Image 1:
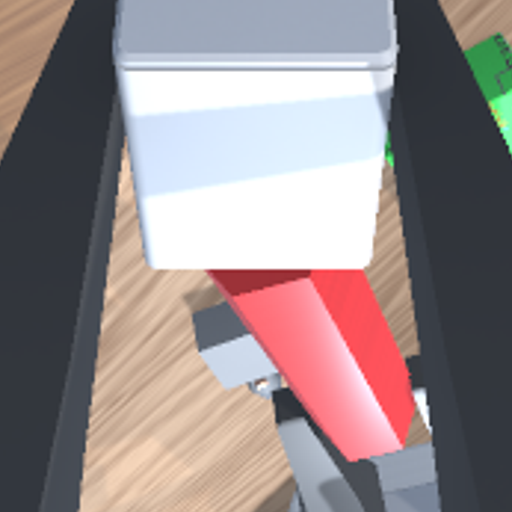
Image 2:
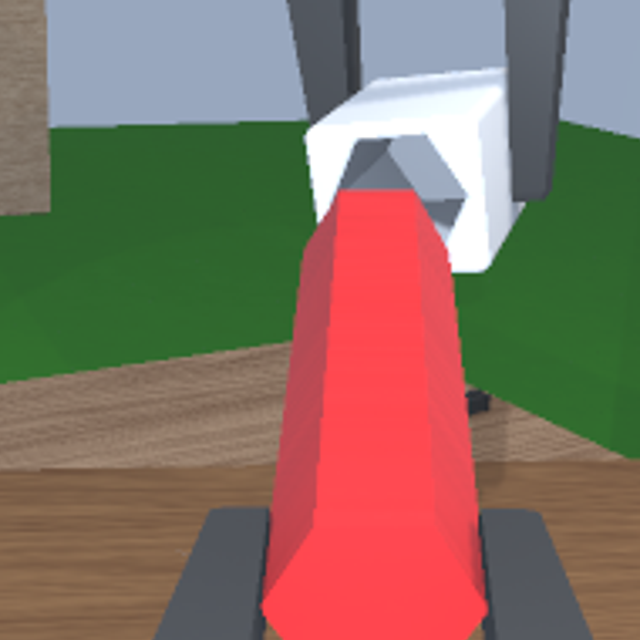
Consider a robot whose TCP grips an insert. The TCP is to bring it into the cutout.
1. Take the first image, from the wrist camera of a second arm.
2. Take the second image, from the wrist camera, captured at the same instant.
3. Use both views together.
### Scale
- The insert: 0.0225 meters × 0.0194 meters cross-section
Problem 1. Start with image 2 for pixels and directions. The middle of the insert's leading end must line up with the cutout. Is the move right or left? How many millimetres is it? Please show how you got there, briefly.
Leading end at (376,251), cutout at (397,200)
Gap along the axis ≈ 15.8 mm
Pushed straight in, it lands at (400,222)
Its miss has a component of 3.6 px right
Scale that way ≈ 5.95 px/mm
Offset = 3.6 / 5.95 = 0.6 mm
Answer: left, 0.6 mm
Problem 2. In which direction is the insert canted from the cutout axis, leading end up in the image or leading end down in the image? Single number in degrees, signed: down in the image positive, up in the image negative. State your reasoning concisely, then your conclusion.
Leading end at (376,251)
50 mm back along its center line: (375,408)
If it were straight, that would be at (272,373)
The difference has a component of 30.3 px down in the image
At about 7.53 px/mm, that's 30.3 / 7.53 = 4.0 mm
Its rear end leans asin(4.0 / 50) = 5° that way, so its leading end points up in the image
Answer: -5
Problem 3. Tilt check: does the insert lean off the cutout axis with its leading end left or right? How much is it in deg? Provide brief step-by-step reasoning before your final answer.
Leading end at (376,251)
50 mm back along its center line: (375,408)
If it were straight, that would be at (272,373)
The difference has a component of 98.2 px right
At about 7.87 px/mm, that's 98.2 / 7.87 = 12.5 mm
Its rear end leans asin(12.5 / 50) = 14° that way, so its leading end points left
Answer: left, 14°
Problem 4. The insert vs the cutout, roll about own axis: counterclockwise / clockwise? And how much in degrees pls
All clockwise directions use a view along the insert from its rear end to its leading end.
clockwise, 9°
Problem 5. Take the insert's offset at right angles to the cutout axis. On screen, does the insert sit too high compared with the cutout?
No
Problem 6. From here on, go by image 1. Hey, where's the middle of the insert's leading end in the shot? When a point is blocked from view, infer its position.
(259,225)
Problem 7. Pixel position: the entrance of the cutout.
(257,185)
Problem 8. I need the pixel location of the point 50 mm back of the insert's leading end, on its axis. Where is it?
(327,341)
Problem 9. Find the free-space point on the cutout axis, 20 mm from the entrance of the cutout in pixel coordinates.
(258,261)
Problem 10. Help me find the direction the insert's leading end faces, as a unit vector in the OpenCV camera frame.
[-0.24, -0.56, -0.79]
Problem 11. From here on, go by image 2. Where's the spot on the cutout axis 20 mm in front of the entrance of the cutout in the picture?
(365,236)
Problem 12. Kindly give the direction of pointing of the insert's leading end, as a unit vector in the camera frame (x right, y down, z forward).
[0.00, -0.56, 0.83]
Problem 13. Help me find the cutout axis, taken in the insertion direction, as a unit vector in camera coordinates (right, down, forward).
[0.25, -0.48, 0.84]
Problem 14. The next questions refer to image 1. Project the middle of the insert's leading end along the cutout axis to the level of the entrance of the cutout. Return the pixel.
(259,162)
